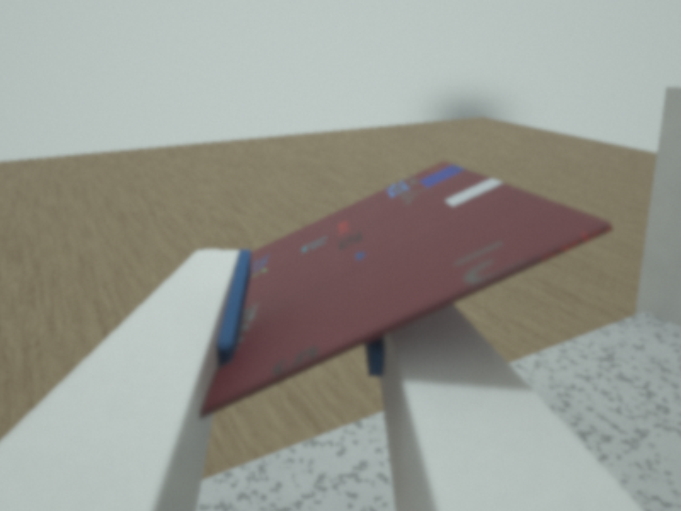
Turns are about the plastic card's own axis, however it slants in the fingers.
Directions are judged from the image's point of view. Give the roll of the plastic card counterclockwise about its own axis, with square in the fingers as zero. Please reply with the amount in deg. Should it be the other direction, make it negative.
+28

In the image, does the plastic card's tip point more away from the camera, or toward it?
Away

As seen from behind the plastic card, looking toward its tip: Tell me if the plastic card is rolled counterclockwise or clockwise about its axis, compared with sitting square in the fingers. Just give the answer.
Counterclockwise

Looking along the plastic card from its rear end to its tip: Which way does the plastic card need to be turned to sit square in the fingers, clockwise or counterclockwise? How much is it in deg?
Clockwise, 28°

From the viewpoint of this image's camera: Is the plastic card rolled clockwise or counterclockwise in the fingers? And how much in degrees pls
Counterclockwise, 28°
